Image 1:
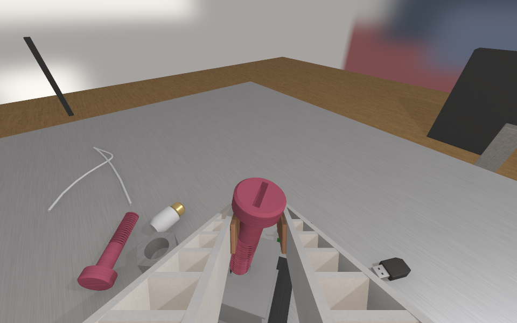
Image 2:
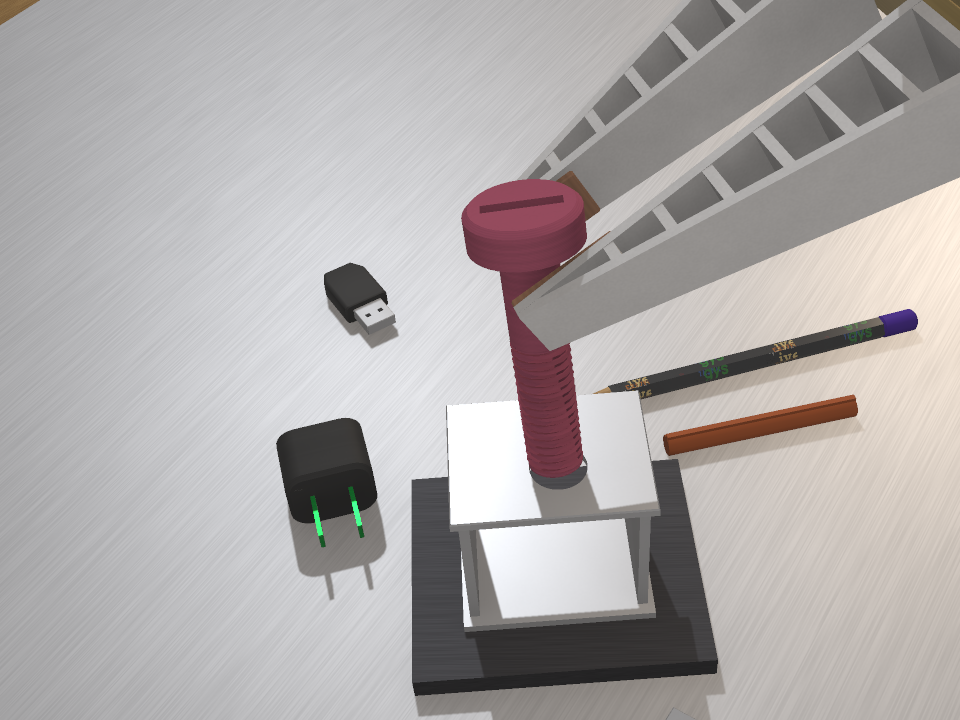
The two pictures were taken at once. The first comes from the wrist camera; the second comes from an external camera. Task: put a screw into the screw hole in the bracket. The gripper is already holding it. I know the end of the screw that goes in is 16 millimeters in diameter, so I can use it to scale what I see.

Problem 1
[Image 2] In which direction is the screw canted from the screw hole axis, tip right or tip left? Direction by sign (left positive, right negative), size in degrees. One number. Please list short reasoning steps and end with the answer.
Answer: Tip at [555, 461]
50 mm back along its center line: [535, 310]
If it were straight, that would be at [549, 332]
The difference has a component of 13.4 px left
At about 3.91 px/mm, that's 13.4 / 3.91 = 3.4 mm
Its back end leans asin(3.4 / 50) = 4° that way, so its tip points right
Answer: -4

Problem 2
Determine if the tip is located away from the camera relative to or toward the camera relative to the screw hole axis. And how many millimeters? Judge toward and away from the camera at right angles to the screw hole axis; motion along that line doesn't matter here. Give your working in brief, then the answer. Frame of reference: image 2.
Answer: Image 2: tip at [555, 461], screw hole at [558, 466]
Image 1: tip at [239, 265], screw hole at [240, 268]
Let g be the gap along the axis, d the offset away from image 2's camera, and s the offset to the right in image 2
s ≈ -0.6 mm
In image 2 it looks 1.6 mm out along the axis: 0.65 g + 0.76 d = 1.6
In image 1 it looks 2.2 mm out along the axis: 0.44 g - 0.44 d - 0.78 s = 2.2
Solving: g = 3.3 mm, d = -0.7 mm
Answer: 0.7 mm toward

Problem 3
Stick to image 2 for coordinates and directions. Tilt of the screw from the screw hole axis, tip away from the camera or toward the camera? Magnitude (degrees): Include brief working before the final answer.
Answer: If it were straight, the screw would be seen about 40° from end-on
It's seen about 52° from end-on
Its back end leans 52 - 40 = 12° away from the camera, so its tip points toward the camera
Answer: 12° toward

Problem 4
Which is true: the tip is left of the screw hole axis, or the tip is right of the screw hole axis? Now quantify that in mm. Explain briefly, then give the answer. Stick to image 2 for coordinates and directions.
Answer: Tip at [555, 461], screw hole at [558, 466]
Gap along the axis ≈ 3.2 mm
Pushed straight in, it lands at [556, 468]
Its miss has a component of 2.2 px left
Scale that way ≈ 3.55 px/mm
Offset = 2.2 / 3.55 = 0.6 mm
Answer: 0.6 mm left
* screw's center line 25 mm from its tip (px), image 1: [244, 248]
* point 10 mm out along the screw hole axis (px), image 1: [239, 261]
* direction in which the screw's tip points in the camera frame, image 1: [-0.20, 0.79, 0.58]
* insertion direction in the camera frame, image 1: [0.00, 0.80, 0.60]
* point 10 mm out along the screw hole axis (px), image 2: [557, 443]
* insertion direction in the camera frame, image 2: [0.07, 0.71, 0.70]
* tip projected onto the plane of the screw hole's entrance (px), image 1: [239, 267]
